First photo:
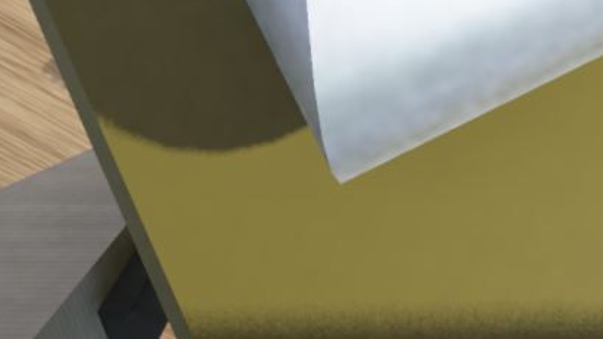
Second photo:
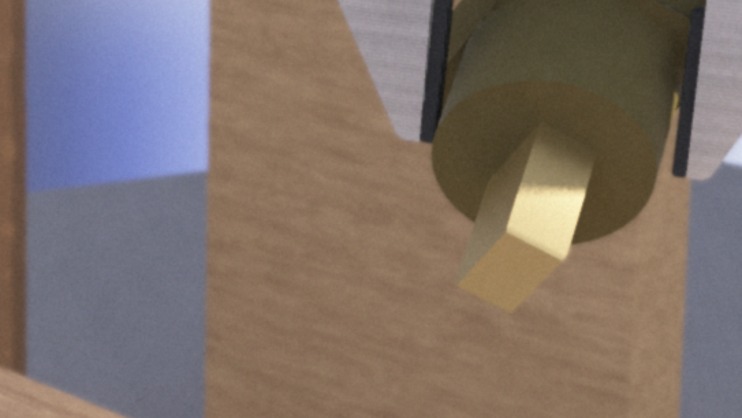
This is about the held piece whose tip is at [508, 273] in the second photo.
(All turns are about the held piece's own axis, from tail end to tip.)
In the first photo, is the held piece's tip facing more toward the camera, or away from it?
away

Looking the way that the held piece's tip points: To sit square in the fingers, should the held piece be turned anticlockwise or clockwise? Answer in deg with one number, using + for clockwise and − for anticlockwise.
28

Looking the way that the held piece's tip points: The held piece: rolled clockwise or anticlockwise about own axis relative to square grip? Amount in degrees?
anticlockwise, 28 degrees
